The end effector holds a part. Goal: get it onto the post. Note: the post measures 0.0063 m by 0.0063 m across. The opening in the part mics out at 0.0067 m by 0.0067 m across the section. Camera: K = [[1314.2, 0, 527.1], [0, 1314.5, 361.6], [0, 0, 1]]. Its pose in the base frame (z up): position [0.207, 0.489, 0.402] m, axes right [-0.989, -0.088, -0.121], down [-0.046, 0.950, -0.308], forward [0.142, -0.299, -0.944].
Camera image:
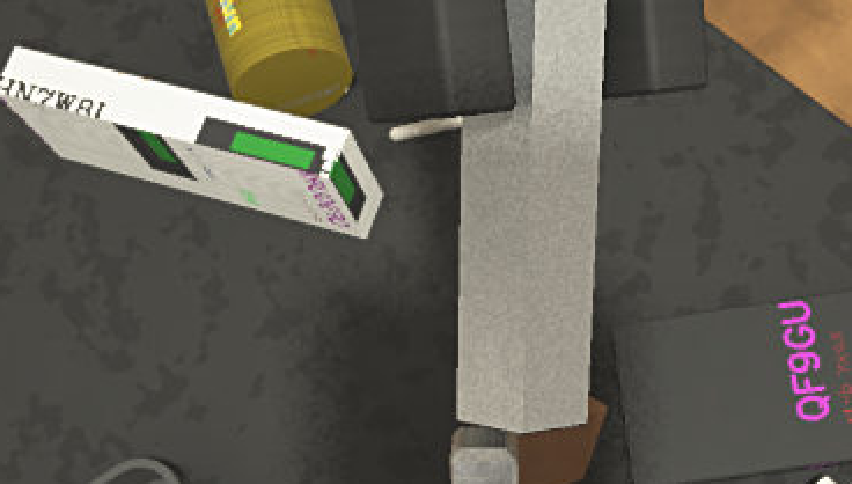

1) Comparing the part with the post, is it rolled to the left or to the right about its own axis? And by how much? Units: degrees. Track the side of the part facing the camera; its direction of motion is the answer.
Right, 1°
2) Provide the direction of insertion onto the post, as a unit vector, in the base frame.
[0.00, 0.74, -0.68]
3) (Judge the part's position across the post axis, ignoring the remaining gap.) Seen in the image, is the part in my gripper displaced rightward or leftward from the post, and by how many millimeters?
Rightward, 3.8 mm
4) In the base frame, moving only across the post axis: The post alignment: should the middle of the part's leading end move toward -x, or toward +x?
+x
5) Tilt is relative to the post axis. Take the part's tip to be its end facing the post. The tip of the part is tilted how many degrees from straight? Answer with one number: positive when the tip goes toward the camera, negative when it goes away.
+9°
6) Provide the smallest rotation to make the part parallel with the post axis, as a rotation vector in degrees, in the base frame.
[-9, 1, 1]
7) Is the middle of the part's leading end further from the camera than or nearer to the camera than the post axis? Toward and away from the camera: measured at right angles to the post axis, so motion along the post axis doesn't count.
Further
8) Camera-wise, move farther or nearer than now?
Nearer
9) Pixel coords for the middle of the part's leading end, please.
(522, 412)
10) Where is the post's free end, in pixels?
(483, 437)
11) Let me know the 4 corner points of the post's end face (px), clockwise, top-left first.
(458, 425), (511, 424), (510, 450), (455, 450)
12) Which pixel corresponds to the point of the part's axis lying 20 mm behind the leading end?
(528, 211)
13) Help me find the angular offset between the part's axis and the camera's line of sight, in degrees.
72°
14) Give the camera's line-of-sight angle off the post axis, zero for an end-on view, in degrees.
62°
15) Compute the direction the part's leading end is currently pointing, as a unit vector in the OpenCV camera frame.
[-0.03, 0.96, 0.27]
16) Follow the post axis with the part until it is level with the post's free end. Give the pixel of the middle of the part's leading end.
(522, 423)
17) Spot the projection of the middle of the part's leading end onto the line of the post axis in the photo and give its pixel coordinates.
(483, 426)
